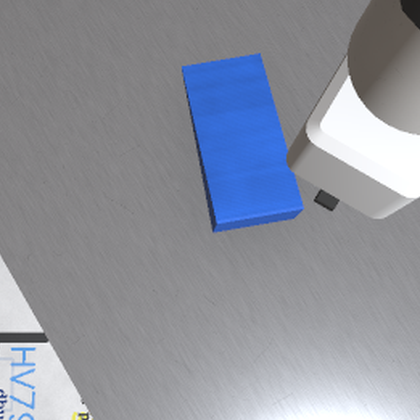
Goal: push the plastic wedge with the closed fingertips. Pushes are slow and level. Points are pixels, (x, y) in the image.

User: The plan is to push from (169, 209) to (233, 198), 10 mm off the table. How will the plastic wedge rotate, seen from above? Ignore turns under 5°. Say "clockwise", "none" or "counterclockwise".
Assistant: counterclockwise
